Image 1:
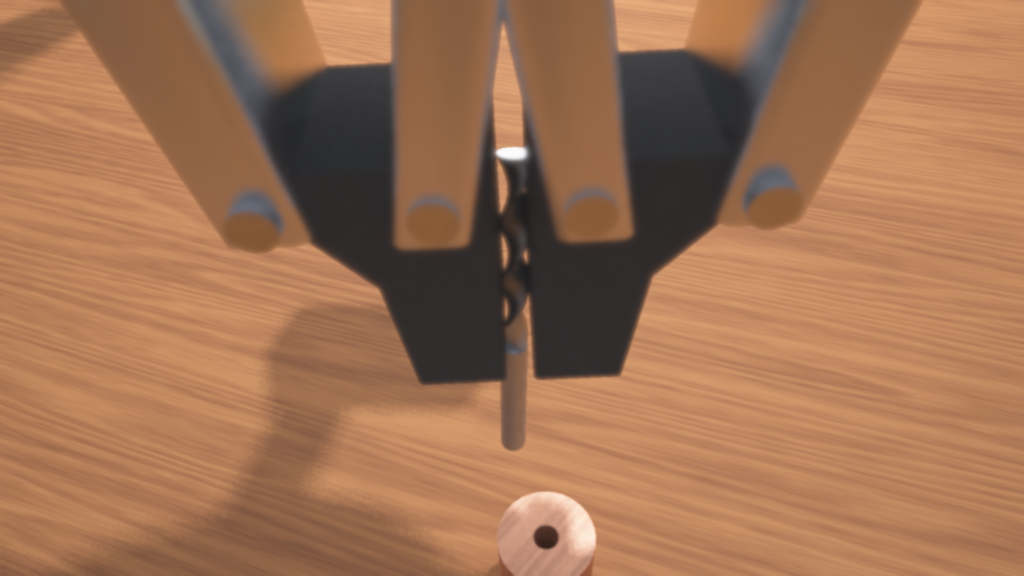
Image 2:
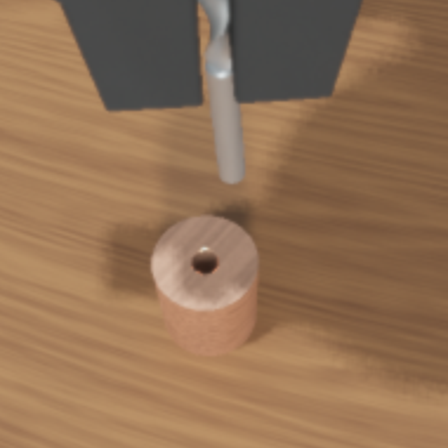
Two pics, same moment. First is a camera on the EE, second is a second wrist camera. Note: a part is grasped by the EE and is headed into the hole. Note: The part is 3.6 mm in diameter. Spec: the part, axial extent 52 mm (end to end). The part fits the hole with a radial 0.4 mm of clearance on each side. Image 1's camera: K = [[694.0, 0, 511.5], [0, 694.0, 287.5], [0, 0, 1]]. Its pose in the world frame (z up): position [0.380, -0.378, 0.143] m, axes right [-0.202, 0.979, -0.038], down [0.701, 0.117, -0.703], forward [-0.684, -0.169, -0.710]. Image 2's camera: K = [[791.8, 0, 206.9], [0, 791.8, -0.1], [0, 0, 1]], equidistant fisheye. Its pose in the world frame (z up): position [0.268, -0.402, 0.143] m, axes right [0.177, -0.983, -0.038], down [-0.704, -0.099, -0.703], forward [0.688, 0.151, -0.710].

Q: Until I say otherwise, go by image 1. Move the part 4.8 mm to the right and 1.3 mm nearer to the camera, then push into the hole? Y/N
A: No. Tilt the part's top 2° to the left, pivoting on its bottom. Then make that move, and push it straight in.
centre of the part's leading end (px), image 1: [513, 441]
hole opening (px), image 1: [546, 537]
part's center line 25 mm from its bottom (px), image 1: [514, 332]
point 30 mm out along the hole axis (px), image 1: [545, 446]
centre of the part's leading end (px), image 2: [232, 173]
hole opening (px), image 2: [205, 261]
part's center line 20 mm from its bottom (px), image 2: [222, 80]
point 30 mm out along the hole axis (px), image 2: [196, 164]
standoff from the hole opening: 29.4 mm
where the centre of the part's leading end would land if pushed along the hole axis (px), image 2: [234, 267]
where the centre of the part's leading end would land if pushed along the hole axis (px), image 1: [519, 530]

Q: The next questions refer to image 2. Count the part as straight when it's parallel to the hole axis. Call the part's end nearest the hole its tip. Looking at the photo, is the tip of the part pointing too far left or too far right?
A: It's pointing too far right.

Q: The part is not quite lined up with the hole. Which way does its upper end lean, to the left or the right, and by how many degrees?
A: To the left, 2°
